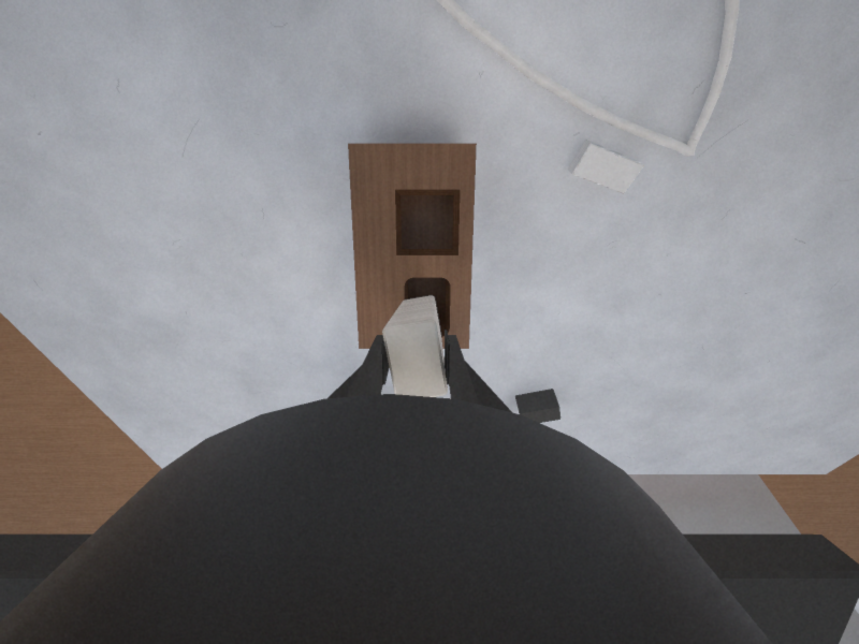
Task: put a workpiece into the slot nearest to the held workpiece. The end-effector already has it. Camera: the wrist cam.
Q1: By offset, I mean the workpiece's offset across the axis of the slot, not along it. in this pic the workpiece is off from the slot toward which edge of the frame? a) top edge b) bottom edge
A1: b
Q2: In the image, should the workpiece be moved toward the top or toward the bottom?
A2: Top
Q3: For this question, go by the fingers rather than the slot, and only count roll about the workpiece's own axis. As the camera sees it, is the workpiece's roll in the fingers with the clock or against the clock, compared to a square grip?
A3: against the clock
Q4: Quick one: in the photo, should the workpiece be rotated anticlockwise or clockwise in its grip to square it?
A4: It should be rotated clockwise in its grip.
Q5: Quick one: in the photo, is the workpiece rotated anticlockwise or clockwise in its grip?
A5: It's rotated anticlockwise in its grip.
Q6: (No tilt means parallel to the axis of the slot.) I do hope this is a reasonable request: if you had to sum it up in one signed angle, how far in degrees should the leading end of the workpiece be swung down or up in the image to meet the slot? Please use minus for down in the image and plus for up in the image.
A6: +6°
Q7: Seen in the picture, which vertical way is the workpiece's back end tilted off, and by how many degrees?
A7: Up, 6°
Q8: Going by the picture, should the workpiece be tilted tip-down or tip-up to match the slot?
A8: tip-up
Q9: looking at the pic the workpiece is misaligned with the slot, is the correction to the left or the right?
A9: to the right
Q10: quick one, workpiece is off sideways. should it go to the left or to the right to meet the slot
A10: to the right
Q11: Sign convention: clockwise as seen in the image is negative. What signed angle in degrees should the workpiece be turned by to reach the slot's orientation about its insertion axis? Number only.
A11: -10
